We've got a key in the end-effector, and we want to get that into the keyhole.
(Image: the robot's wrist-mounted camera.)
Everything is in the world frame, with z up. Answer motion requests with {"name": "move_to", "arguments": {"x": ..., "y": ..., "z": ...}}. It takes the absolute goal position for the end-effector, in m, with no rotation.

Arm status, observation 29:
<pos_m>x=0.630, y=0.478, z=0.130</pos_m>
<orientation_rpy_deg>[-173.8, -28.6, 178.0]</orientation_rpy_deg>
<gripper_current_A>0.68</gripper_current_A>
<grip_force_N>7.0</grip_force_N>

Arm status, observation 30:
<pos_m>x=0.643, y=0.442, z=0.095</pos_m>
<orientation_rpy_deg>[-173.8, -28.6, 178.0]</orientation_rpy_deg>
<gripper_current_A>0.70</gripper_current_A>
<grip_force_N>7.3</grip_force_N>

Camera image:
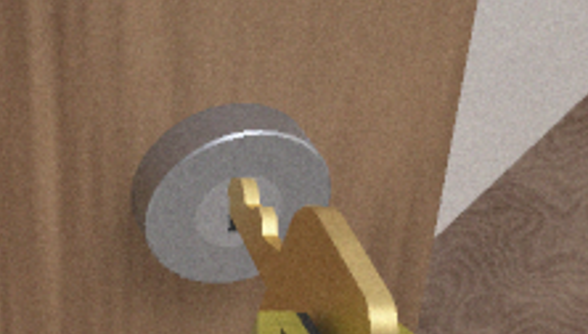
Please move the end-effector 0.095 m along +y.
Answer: {"name": "move_to", "arguments": {"x": 0.643, "y": 0.537, "z": 0.095}}
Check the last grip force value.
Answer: 7.3 N
